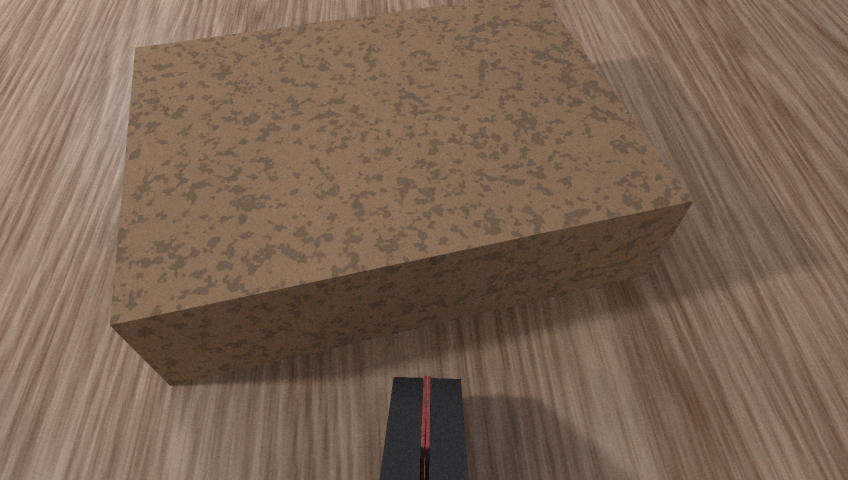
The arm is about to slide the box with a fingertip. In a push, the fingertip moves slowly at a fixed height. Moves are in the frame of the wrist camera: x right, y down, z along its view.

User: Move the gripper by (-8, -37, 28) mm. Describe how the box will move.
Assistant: It slides along with almost no turn.

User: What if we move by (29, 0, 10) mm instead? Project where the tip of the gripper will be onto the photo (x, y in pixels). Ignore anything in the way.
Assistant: (531, 393)

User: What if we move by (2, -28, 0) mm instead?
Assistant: (435, 294)
